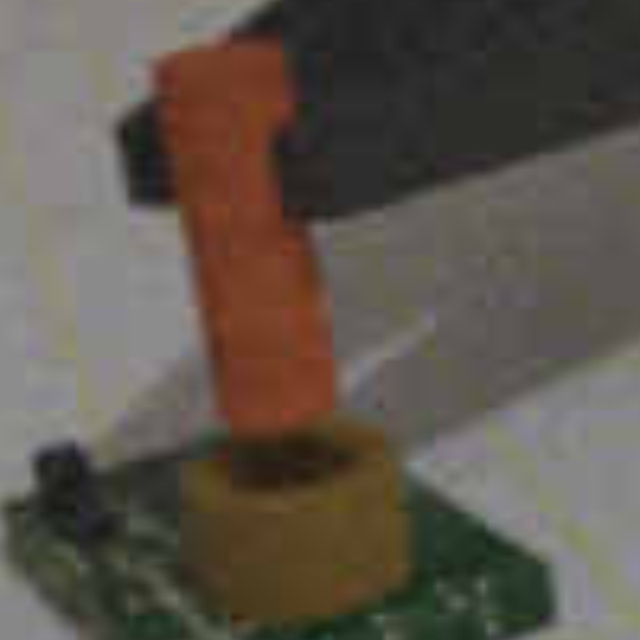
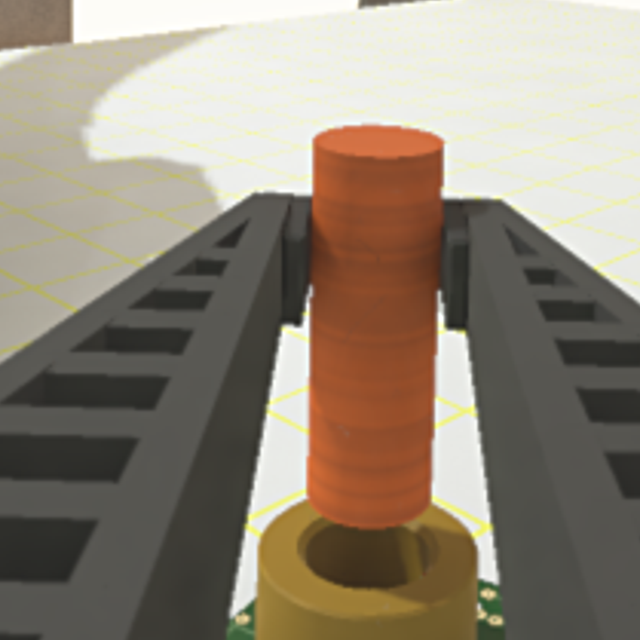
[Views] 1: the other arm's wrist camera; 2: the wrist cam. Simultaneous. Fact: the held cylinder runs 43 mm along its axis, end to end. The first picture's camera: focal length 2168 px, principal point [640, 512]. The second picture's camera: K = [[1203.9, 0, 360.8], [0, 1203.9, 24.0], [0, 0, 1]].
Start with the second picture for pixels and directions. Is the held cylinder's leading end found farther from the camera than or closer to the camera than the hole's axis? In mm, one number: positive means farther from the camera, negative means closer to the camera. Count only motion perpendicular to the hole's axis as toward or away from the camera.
0

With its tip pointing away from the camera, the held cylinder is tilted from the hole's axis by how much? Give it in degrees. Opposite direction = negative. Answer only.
0
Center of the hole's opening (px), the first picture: [288, 461]
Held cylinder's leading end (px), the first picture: [280, 408]
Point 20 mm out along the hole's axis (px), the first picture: [262, 308]
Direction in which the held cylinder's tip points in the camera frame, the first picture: [0.09, 0.90, 0.43]
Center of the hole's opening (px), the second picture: [367, 546]
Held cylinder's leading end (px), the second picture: [369, 492]
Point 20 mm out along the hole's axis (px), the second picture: [371, 389]
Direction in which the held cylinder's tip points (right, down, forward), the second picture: [-0.02, 0.99, 0.15]
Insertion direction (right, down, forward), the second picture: [-0.02, 0.99, 0.15]
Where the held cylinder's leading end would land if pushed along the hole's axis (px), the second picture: [367, 546]
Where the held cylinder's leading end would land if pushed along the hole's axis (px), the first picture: [289, 461]

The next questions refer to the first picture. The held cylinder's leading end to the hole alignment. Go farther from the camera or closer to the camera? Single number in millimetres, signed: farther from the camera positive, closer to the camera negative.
0
